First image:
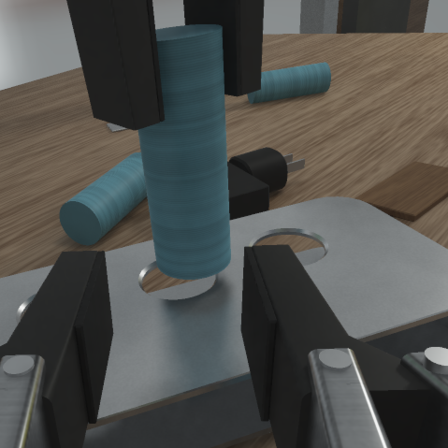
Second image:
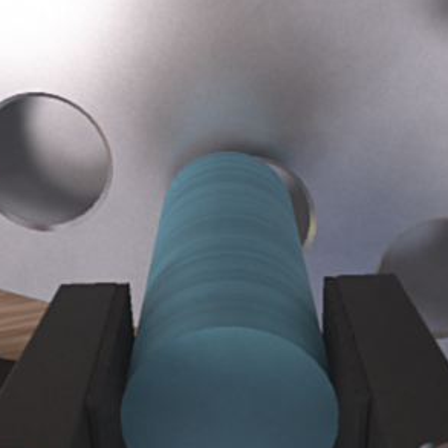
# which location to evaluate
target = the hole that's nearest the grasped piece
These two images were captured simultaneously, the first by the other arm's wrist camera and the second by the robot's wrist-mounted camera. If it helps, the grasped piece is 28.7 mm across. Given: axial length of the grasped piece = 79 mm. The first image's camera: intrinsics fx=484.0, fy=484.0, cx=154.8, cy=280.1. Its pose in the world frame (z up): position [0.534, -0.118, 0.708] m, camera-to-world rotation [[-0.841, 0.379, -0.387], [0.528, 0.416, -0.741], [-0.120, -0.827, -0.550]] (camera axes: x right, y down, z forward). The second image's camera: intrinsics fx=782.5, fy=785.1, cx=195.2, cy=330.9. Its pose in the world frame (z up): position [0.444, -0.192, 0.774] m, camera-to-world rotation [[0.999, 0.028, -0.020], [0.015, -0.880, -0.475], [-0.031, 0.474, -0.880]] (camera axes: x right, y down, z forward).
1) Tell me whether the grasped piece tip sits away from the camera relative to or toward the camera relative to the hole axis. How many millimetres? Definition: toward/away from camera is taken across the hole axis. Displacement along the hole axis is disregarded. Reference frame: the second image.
Toward, 5.1 mm
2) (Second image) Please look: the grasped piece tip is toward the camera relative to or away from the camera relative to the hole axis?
Toward
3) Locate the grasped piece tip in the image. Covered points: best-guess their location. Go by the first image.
[193, 258]
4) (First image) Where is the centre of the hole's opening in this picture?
[178, 275]
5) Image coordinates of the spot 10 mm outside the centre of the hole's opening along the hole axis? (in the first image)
[175, 254]
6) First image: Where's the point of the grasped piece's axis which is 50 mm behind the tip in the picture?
[181, 129]
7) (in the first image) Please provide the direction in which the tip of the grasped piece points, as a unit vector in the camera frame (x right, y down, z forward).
[0.12, 0.83, 0.55]
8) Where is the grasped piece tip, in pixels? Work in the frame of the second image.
[226, 216]
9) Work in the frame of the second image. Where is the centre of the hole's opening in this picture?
[246, 224]
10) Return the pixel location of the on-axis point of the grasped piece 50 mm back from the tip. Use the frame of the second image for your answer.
[227, 322]
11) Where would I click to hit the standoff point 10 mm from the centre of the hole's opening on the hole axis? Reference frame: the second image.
[248, 240]
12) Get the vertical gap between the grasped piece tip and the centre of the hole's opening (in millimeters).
8.0 mm
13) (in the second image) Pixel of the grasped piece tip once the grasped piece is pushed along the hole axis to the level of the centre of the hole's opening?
[226, 204]
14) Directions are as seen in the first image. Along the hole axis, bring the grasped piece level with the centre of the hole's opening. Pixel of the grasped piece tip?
[195, 276]
